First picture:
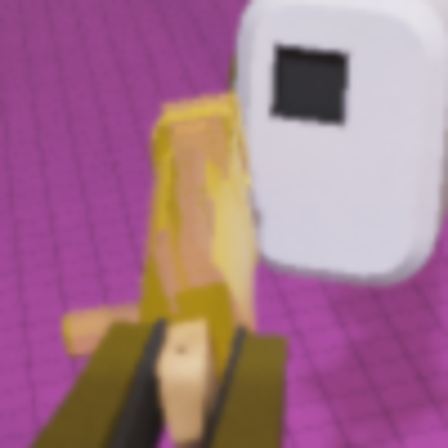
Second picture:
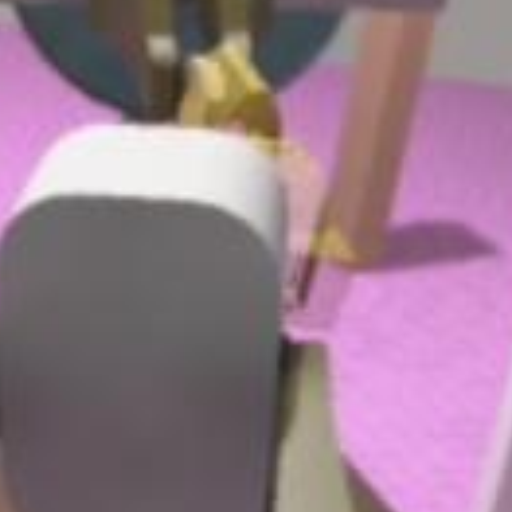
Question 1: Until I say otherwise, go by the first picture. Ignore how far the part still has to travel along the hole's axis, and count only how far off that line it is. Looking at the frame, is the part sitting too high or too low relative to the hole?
Too low
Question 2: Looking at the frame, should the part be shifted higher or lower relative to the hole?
Higher
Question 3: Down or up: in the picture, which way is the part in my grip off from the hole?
down
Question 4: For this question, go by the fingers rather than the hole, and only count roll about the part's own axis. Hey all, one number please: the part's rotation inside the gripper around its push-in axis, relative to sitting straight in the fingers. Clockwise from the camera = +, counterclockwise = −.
-12°
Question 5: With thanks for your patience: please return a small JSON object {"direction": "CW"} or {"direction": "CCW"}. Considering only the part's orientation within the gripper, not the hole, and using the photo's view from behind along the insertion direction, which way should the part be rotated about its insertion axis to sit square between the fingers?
{"direction": "CW"}
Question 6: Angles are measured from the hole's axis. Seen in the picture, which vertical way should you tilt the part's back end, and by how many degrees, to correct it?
Up, 2°
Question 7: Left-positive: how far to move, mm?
-11.1 mm
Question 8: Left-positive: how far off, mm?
11.1 mm
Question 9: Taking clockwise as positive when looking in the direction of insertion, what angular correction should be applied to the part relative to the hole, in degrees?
13°
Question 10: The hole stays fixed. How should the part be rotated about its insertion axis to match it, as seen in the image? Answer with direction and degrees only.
clockwise 13 degrees
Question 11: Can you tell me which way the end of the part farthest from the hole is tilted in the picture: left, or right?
Right
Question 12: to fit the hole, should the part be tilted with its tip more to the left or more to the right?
right
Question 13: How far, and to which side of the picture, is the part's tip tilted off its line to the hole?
15° to the left
